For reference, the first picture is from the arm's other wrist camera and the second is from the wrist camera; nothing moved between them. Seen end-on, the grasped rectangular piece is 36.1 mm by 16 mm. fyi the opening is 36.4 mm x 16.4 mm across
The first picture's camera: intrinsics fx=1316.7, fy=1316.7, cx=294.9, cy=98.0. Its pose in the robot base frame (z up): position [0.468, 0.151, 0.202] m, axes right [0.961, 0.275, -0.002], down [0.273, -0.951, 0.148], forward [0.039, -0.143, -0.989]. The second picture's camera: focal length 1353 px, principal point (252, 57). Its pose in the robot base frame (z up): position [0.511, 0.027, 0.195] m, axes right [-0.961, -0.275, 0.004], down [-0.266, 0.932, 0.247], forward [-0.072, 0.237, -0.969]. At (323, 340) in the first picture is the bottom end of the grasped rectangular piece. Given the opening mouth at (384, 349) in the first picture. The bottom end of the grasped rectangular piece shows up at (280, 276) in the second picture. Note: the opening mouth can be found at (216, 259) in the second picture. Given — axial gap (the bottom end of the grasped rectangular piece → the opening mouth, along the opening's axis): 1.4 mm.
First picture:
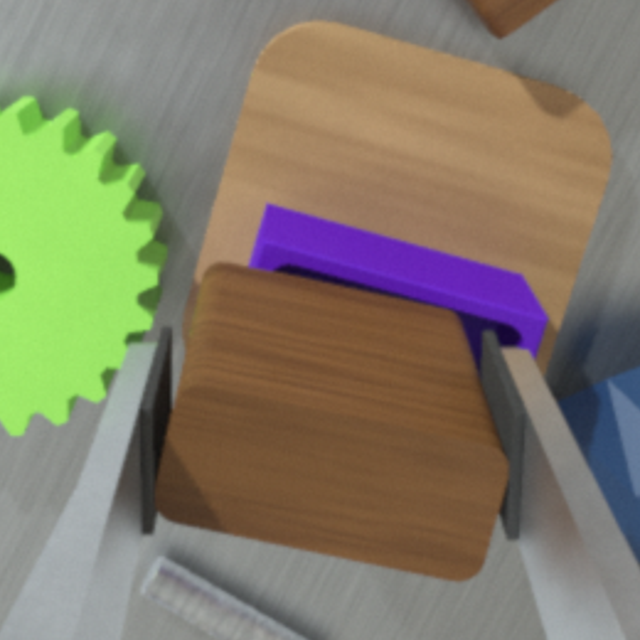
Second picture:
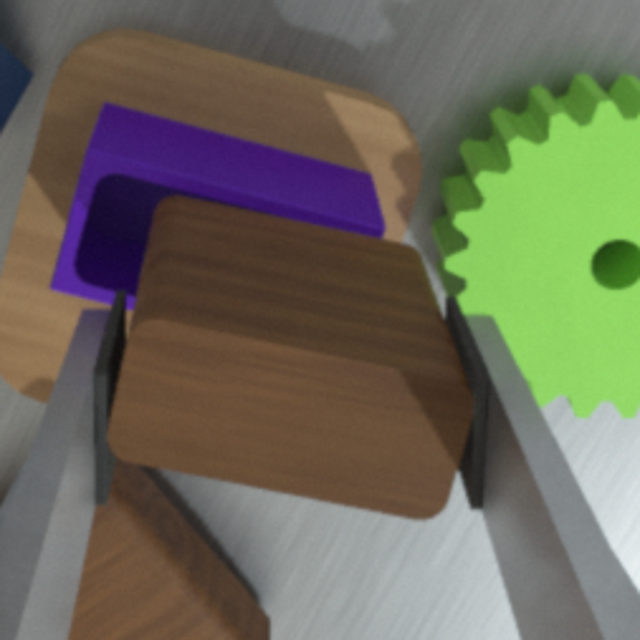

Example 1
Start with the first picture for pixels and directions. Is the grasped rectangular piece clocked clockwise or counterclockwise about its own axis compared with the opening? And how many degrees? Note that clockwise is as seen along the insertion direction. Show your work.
Across its leading end, its midline runs from (194, 312) to (452, 368)
Matched to the opening, that would run from (196, 305) to (450, 374)
So it's rolled about 3° counterclockwise
=> counterclockwise, 3°
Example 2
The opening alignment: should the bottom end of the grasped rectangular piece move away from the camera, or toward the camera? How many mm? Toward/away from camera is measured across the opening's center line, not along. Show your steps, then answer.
The first picture: leading end at (323, 340), opening at (384, 349)
The second picture: leading end at (280, 276), opening at (216, 259)
Let g be the gap along the axis, d the offset away from the first picture's camera, and s the offset to the right in the first picture
s ≈ -8.1 mm
In the first picture it looks -2.7 mm out along the axis: 0.34 g + 0.94 d + 0.06 s = -2.7
In the second picture it looks 1.8 mm out along the axis: 0.39 g - 0.91 d + 0.17 s = 1.8
Solving: g = 1.4 mm, d = -2.9 mm
=> away, 2.9 mm
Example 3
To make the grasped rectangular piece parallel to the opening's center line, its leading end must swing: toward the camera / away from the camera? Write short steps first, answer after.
Leading end at (323, 340)
30 mm back along its center line: (328, 438)
If it were straight, that would be at (329, 427)
The difference has a component of 10.7 px away from the camera
At about 8.36 px/mm, that's 10.7 / 8.36 = 1.3 mm
Its back end leans asin(1.3 / 30) = 2° that way, so its leading end points toward the camera
=> away
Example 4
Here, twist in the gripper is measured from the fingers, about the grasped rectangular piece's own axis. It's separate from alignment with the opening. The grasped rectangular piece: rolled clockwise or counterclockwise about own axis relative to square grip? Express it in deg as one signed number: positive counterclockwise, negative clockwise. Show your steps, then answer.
Across its leading end, its midline runs from (194, 312) to (452, 368)
Square in the fingers, that would run from (191, 338) to (456, 342)
So it's rolled about 12° clockwise
=> -12
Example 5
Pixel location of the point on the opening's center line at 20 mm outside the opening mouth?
(395, 404)
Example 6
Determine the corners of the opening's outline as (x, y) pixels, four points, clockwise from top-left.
(273, 258), (529, 329), (493, 438), (241, 369)
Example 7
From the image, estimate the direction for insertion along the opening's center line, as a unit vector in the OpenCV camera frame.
[0.00, -0.15, 0.99]
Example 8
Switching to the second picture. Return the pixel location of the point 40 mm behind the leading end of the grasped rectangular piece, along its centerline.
(290, 417)
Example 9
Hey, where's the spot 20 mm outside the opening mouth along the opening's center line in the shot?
(213, 325)
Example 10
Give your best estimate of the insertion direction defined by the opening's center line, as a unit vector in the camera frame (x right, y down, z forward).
[0.00, -0.25, 0.97]
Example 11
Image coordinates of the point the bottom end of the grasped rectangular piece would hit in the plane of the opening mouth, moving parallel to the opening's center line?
(280, 272)
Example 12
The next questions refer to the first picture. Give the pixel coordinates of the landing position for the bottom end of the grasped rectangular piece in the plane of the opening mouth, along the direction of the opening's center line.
(323, 337)
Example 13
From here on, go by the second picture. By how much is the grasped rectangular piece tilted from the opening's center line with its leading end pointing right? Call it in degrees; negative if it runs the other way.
0
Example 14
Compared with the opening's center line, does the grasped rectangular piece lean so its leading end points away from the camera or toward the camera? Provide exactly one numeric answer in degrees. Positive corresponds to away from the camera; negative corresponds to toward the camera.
2
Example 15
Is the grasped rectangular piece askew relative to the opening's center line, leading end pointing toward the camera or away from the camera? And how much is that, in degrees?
away, 2°
